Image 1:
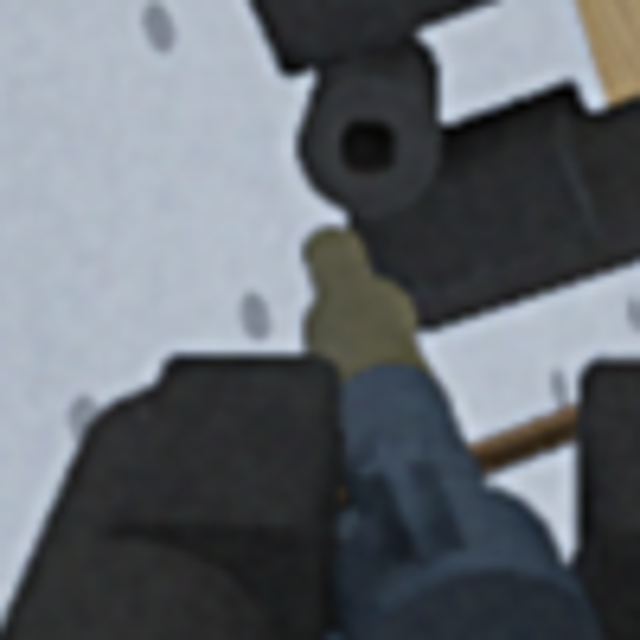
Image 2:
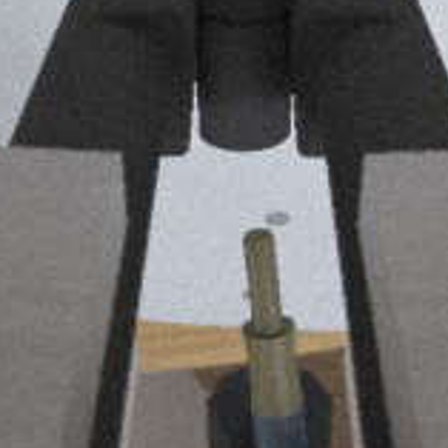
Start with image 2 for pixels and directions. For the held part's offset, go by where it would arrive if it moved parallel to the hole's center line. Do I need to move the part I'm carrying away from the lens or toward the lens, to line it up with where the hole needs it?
I need to move it toward the lens.

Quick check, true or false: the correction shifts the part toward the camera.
True

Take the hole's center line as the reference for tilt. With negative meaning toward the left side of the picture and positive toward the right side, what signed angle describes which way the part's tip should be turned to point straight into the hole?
+5°

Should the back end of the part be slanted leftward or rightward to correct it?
It should be slanted leftward.

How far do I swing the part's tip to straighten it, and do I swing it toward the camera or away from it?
9°, toward the camera

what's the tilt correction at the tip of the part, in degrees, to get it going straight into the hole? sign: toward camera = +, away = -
+9°

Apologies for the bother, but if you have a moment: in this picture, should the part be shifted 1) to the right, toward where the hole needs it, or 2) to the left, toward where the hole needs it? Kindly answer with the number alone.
2
